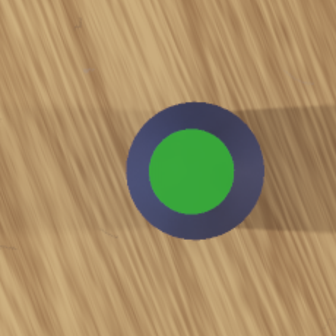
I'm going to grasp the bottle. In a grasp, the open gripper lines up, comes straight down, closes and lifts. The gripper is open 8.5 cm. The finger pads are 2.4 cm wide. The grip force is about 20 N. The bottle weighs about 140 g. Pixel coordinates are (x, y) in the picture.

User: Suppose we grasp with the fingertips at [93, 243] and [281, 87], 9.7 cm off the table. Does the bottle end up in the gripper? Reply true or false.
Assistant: true
